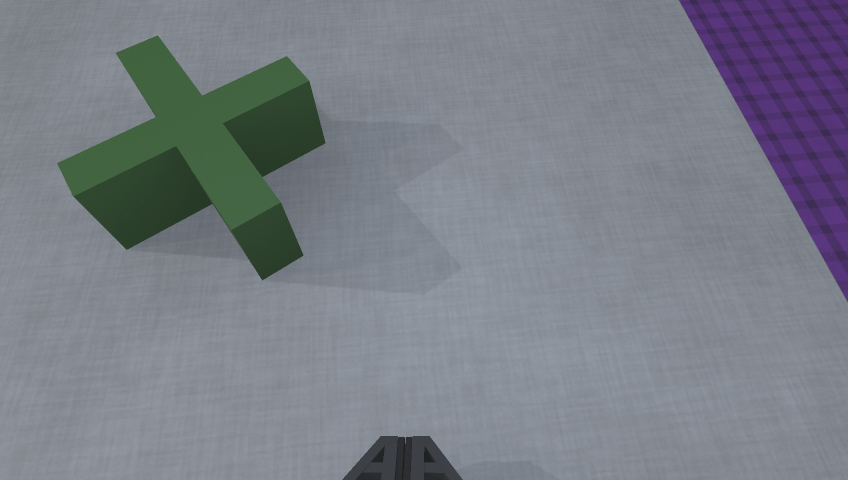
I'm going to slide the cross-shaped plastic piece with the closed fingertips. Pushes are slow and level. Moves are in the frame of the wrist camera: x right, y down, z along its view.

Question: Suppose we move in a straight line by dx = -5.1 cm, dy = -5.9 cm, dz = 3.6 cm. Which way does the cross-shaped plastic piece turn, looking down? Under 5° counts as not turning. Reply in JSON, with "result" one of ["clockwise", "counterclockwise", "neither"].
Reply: {"result": "neither"}
